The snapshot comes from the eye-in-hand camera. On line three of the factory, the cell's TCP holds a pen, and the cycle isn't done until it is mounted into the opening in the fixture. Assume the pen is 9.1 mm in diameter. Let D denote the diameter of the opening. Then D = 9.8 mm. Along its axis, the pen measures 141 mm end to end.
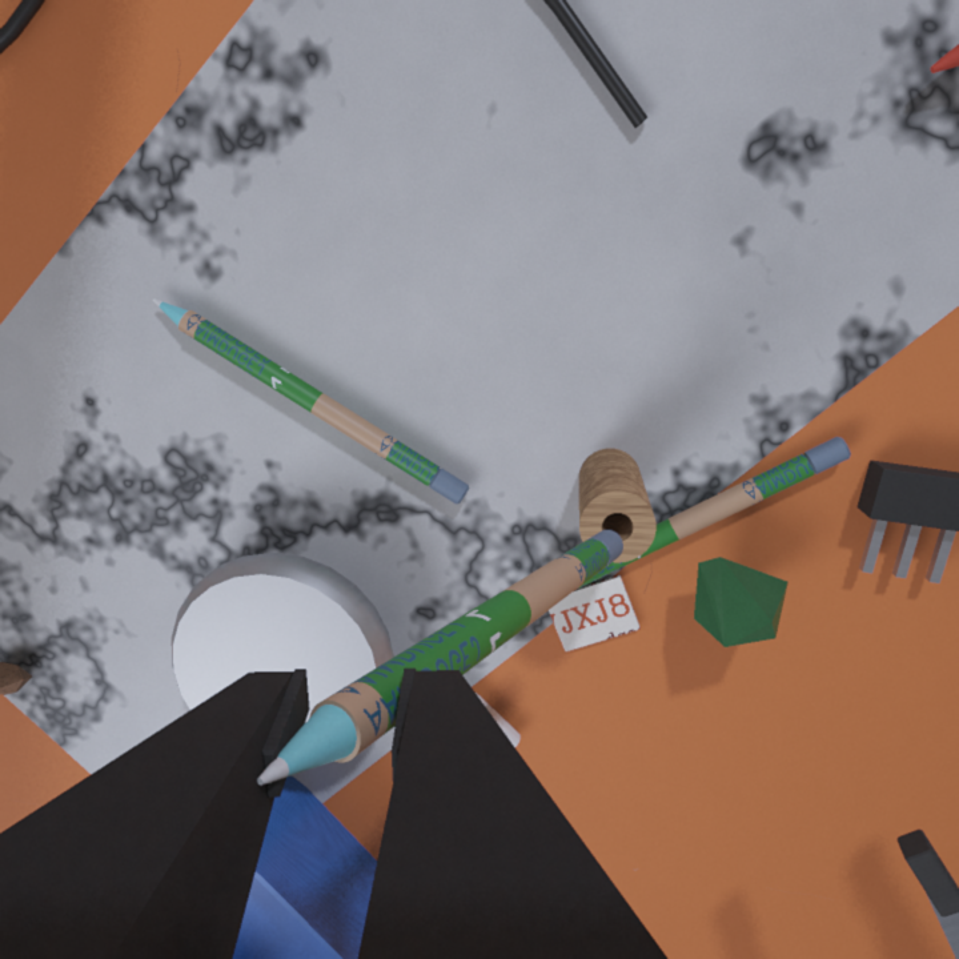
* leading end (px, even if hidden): [609, 544]
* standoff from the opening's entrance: 17 mm
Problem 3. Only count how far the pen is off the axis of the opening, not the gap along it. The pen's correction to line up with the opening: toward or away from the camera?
Away
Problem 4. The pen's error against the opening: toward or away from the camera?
Toward
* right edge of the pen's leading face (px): [620, 543]
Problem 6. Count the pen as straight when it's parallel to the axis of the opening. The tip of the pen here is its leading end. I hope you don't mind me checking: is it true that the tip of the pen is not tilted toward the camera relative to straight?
Yes
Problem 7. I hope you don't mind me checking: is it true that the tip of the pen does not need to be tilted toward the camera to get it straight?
No
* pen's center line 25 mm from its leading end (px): [579, 564]
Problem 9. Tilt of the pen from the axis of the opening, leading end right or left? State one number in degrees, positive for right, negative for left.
18.6
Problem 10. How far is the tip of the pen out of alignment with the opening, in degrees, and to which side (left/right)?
18.6 degrees, right
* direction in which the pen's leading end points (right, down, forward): [0.46, -0.13, 0.88]
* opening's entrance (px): [617, 527]
